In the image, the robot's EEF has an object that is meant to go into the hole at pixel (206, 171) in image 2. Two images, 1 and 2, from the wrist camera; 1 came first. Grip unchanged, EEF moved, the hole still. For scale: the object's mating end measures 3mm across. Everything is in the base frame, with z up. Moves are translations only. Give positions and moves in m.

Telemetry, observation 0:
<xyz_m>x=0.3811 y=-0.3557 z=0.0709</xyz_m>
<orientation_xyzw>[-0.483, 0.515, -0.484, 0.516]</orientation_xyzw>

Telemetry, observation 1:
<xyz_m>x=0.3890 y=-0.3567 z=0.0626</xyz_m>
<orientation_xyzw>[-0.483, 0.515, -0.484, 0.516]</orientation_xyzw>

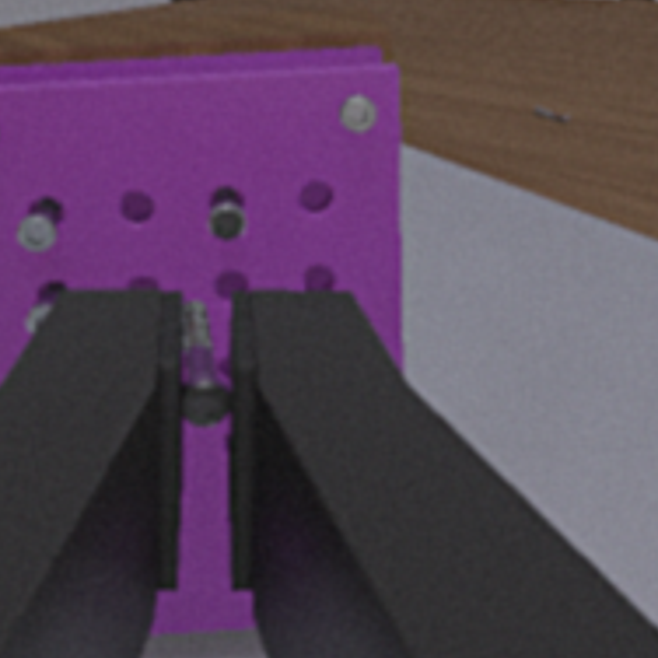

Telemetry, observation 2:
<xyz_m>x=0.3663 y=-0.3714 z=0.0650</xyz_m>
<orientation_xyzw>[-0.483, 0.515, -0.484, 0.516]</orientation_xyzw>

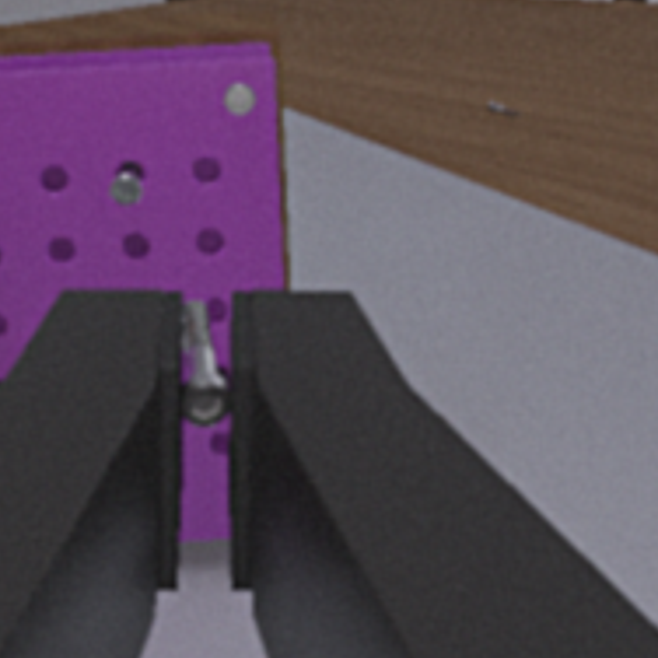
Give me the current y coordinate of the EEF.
-0.3714 m
